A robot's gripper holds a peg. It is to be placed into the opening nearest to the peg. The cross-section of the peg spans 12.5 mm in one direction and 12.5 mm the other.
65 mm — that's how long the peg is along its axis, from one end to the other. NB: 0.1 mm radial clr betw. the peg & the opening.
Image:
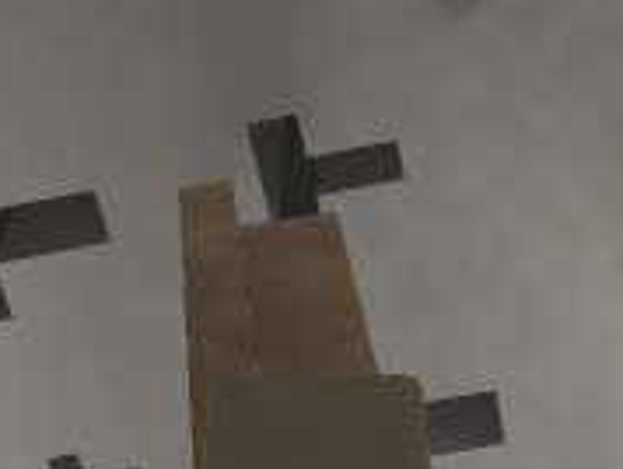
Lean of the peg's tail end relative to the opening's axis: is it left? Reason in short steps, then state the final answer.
Leading end at (265,242)
10 mm back along its center line: (274,303)
If it were straight, that would be at (261,307)
The difference has a component of 13.7 px right
At about 12.89 px/mm, that's 13.7 / 12.89 = 1.1 mm
Its tail end leans asin(1.1 / 10) = 6° that way, so its leading end points left
Answer: No
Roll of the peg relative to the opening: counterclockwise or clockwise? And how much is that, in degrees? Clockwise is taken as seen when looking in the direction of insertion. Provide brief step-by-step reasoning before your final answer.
Across its leading end, its midline runs from (190,254) to (338,230)
Matched to the opening, that would run from (192,260) to (337,224)
So it's rolled about 5° clockwise
Answer: Clockwise, 5 deg
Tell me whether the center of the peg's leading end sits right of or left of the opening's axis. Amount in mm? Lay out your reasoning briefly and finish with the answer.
Leading end at (265,242), opening at (331,173)
Gap along the axis ≈ 10.4 mm
Pushed straight in, it lands at (268,184)
Its miss has a component of 62.6 px left
Scale that way ≈ 11.13 px/mm
Offset = 62.6 / 11.13 = 5.6 mm
Answer: Left, 5.6 mm
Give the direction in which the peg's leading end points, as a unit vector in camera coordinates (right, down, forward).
[-0.11, -0.45, 0.88]
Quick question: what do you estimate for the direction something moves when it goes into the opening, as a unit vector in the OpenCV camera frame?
[0.00, -0.48, 0.88]
